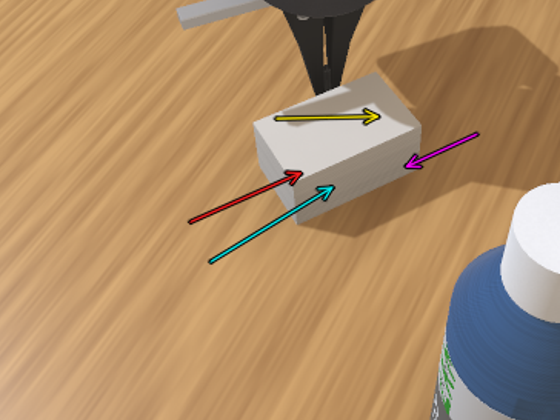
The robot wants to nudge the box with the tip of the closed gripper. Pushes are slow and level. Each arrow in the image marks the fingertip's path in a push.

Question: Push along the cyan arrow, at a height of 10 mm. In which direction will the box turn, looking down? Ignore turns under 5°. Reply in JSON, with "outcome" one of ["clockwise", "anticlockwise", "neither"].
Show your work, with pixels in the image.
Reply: The push goes from (210, 261) to (331, 187).
In the image, it goes mostly right.
The center of mass is at (337, 146). Projected to the push's height, it's at (337, 155).
The push's line passes below the center of mass.
Pushing right, below the center of mass, turns it counterclockwise.
Answer: {"outcome": "anticlockwise"}
